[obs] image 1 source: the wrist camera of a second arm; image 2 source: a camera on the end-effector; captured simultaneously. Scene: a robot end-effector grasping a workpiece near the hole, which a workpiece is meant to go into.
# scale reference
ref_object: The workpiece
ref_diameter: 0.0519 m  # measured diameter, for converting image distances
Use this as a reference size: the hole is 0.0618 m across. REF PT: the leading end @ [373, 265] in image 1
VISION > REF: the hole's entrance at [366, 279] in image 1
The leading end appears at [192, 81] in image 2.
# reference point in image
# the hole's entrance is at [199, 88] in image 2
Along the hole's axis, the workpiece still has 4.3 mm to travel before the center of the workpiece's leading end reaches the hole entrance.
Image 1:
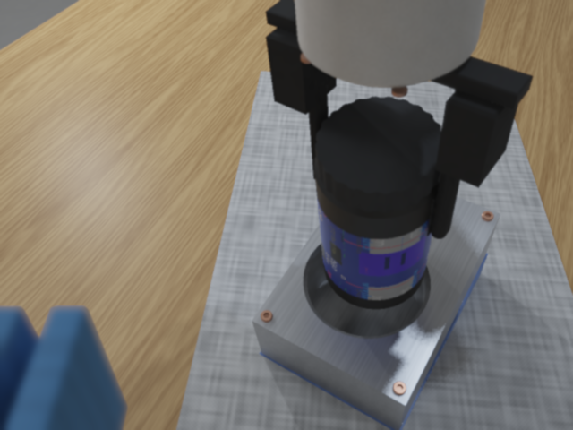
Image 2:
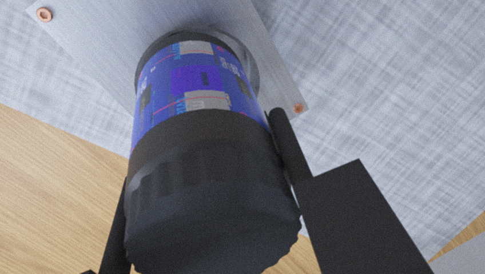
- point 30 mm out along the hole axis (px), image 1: [367, 248]
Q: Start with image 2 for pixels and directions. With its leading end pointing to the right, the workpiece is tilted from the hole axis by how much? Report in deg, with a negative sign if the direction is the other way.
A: -1
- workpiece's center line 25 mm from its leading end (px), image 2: [196, 107]
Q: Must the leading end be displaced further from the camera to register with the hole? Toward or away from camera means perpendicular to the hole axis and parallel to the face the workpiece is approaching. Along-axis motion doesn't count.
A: yes
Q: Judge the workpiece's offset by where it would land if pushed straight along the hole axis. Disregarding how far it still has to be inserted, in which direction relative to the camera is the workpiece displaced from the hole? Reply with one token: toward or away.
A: toward
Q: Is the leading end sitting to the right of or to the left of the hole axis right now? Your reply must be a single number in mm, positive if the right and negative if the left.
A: -2.9
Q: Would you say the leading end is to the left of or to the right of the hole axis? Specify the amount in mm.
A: 2.9 mm left
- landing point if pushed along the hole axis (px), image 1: [373, 269]
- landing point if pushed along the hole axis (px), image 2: [192, 77]
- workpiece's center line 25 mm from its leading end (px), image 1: [374, 239]
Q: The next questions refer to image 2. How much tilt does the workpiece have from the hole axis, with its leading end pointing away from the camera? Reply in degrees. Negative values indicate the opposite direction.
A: -2
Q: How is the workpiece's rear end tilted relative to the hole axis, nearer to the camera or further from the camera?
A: further
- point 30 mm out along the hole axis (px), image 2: [203, 118]
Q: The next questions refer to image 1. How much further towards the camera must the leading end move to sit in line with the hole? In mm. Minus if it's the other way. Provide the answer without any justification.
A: +6.4
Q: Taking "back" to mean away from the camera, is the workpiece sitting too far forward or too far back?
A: too far back
